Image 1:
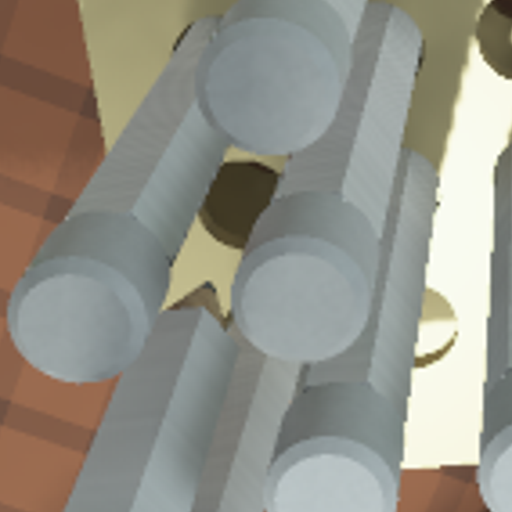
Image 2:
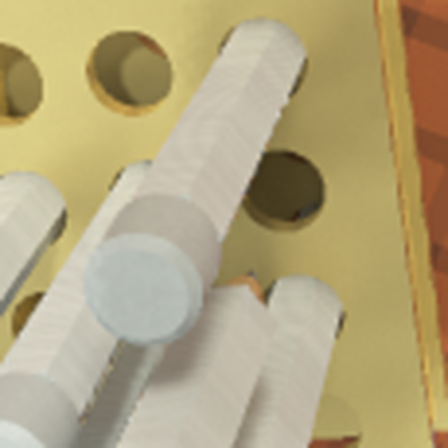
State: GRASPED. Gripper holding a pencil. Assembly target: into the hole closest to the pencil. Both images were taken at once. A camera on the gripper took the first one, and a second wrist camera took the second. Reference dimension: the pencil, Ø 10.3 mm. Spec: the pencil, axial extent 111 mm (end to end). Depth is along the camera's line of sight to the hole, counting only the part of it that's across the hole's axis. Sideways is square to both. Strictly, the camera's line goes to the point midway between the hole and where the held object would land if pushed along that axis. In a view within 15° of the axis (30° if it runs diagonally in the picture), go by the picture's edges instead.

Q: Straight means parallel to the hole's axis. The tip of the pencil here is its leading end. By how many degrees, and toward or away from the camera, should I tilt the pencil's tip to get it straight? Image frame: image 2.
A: 2 degrees, toward the camera.
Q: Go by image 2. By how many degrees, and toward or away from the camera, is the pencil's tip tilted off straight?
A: 2 degrees, away from the camera.
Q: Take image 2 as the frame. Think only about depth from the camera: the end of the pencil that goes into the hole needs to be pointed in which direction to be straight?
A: Toward the camera
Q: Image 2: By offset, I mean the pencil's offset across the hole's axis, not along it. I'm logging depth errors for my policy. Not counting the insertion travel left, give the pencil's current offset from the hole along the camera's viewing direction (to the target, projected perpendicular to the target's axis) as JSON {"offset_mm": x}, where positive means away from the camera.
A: {"offset_mm": 0.7}
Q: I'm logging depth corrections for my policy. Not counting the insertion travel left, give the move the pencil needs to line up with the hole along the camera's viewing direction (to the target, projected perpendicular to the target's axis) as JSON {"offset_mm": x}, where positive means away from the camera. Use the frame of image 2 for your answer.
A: {"offset_mm": -0.7}
